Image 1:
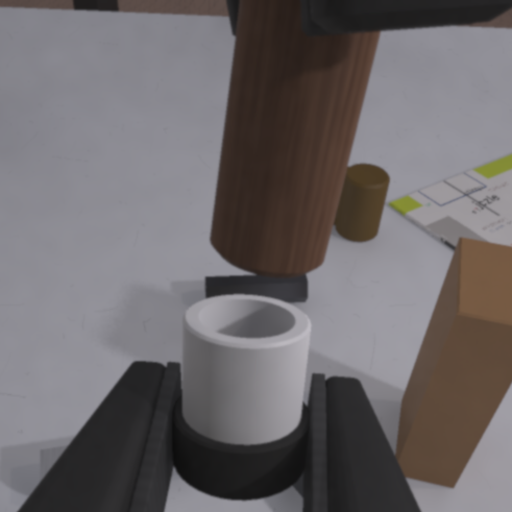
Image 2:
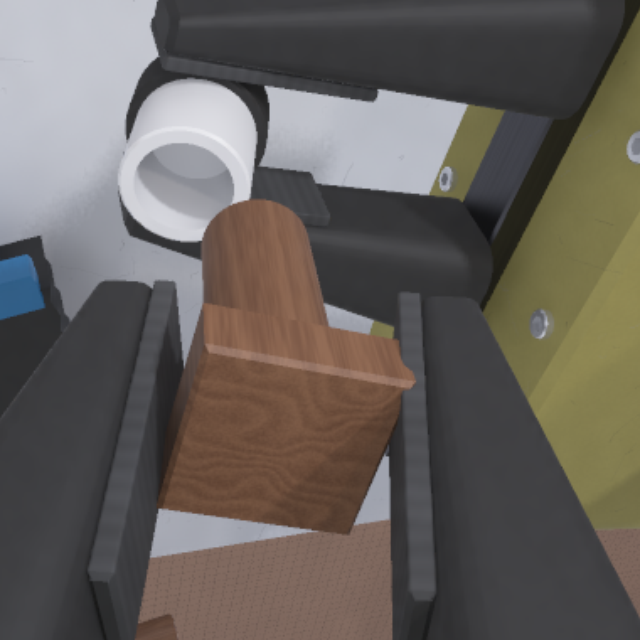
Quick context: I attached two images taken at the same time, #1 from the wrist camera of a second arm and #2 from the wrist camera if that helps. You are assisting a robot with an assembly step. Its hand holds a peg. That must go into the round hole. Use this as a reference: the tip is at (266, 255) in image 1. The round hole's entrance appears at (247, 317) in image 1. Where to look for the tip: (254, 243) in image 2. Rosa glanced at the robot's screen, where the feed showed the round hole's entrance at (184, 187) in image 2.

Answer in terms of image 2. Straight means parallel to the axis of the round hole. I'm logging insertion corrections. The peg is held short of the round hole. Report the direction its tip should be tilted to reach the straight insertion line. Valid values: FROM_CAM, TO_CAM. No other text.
TO_CAM
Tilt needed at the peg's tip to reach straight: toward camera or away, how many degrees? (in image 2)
Toward, 6°
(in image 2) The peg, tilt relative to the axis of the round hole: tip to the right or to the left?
Left
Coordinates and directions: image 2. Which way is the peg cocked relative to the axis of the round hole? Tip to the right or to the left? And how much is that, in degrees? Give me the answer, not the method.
6° left
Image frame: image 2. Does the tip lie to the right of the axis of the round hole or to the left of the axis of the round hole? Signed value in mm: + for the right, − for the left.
+10.0
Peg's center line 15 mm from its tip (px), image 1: (291, 116)
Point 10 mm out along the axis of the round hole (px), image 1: (251, 246)
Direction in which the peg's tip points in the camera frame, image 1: [-0.17, 0.81, 0.56]
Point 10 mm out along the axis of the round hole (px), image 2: (174, 228)
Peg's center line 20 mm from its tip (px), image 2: (267, 335)
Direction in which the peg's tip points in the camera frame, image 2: [-0.10, -0.52, 0.85]
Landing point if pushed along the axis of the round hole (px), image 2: (259, 193)
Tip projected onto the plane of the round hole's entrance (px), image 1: (259, 350)
